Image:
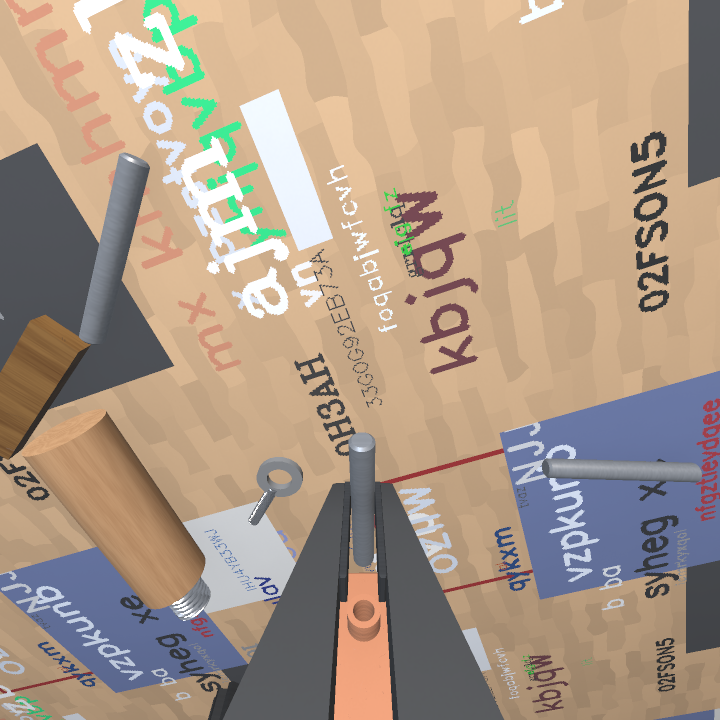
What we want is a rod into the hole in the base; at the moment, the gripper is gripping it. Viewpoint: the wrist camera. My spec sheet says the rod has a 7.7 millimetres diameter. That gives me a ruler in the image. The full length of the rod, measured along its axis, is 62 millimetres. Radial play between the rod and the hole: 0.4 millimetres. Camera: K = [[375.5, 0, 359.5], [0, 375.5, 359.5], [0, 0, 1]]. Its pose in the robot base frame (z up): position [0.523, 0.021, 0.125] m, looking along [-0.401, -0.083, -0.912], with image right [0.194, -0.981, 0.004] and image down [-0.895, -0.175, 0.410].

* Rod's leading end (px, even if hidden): (363, 557)
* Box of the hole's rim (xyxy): [353, 599, 374, 621]
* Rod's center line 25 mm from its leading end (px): (363, 517)
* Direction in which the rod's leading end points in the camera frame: [0.01, 0.84, 0.55]
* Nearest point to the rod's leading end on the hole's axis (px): (363, 566)
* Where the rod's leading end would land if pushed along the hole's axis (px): (363, 601)
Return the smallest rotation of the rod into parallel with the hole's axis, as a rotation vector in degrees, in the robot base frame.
[-2, 9, 0]
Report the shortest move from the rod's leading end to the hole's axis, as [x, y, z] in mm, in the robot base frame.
[0.0, 0.1, 3.5]
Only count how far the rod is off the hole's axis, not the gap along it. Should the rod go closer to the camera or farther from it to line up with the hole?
Closer
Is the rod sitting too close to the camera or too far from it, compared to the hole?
Too far
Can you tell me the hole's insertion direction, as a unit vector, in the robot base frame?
[-0.98, -0.20, 0.00]
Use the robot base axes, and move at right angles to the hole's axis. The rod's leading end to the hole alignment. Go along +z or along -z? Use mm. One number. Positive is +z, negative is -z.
+3.5
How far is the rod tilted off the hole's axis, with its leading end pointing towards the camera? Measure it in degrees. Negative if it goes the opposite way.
-9
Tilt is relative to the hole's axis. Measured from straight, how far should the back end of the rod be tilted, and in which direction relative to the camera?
9°, away from the camera
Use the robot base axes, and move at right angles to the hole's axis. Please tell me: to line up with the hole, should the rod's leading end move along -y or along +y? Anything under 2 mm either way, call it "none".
none
